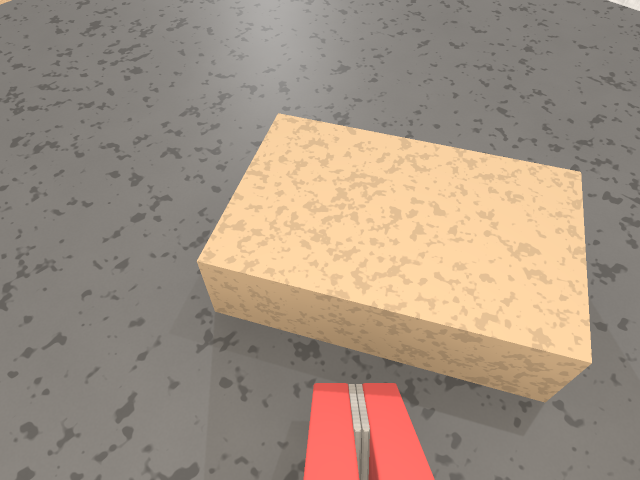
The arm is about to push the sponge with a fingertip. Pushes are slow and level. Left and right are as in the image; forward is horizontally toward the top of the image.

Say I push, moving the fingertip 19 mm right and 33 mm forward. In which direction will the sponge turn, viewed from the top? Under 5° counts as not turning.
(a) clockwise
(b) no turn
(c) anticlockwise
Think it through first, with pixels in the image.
The push goes from (354, 416) to (408, 309).
In the image, it goes mostly up.
The center of mass is at (397, 242). Projected to the push's height, it's at (394, 252).
The push's line passes right of the center of mass.
Pushing up, right of the center of mass, turns it counterclockwise.
Answer: c
